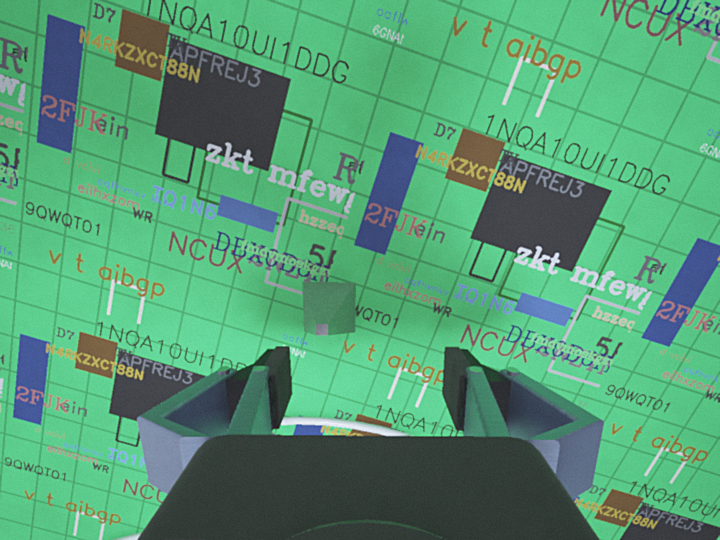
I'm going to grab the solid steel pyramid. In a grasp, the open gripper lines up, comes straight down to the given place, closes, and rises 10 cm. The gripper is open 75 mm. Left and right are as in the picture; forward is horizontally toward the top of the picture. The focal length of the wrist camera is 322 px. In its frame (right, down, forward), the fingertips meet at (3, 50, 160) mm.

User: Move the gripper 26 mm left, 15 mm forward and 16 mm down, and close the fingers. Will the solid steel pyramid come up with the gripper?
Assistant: No

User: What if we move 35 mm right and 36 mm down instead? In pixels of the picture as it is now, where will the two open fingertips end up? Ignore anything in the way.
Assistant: (362, 339) and (487, 339)
